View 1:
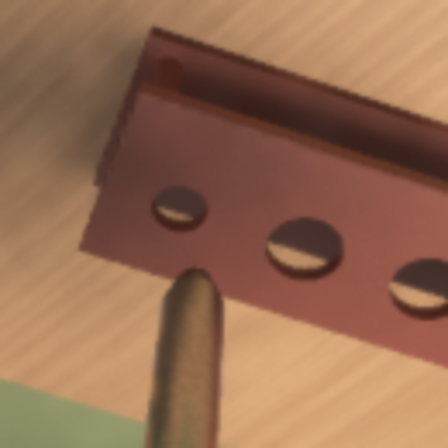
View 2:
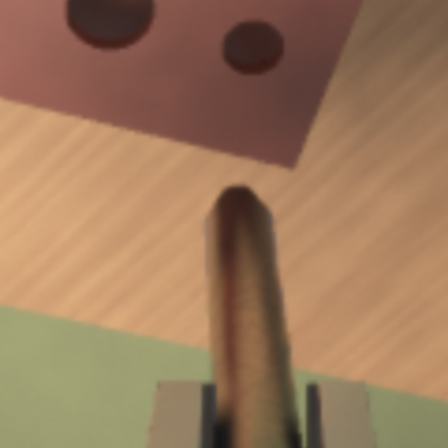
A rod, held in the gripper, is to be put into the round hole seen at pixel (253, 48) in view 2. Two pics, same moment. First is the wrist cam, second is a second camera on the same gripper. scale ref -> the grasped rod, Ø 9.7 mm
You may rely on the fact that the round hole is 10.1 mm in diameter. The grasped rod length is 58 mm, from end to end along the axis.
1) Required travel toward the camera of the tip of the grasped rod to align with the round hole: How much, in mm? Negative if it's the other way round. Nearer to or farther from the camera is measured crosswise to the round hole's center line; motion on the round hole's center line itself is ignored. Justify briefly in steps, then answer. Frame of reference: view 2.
View 2: tip at [236, 200], round hole at [253, 48]
View 1: tip at [194, 281], round hole at [179, 209]
Let g be the gap along the axis, d the offset away from view 2's camera, and s the offset to the right in view 2
s ≈ -4.9 mm
In view 2 it looks 20.7 mm out along the axis: 0.5 g + 0.86 d + 0.02 s = 20.7
In view 1 it looks 10.5 mm out along the axis: 0.6 g - 0.78 d + 0.14 s = 10.5
Solving: g = 28.5 mm, d = 7.6 mm
=> 7.6
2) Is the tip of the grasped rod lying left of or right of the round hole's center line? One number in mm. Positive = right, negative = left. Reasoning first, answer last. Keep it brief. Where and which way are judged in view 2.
Tip at [236, 200], round hole at [253, 48]
Gap along the axis ≈ 28.3 mm
Pushed straight in, it lands at [227, 92]
Its miss has a component of 30.5 px left
Scale that way ≈ 6.23 px/mm
Offset = 30.5 / 6.23 = 4.9 mm
=> -4.9
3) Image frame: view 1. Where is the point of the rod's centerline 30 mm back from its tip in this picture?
[182, 436]
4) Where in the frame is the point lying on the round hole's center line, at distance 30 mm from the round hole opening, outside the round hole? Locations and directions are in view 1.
[166, 328]
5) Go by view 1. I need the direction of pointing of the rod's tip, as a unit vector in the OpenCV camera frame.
[0.07, -0.41, 0.91]
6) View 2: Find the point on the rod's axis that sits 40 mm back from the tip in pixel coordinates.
[256, 417]
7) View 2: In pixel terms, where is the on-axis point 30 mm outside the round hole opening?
[267, 157]
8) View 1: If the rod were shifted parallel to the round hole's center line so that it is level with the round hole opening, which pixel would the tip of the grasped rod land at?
[203, 173]
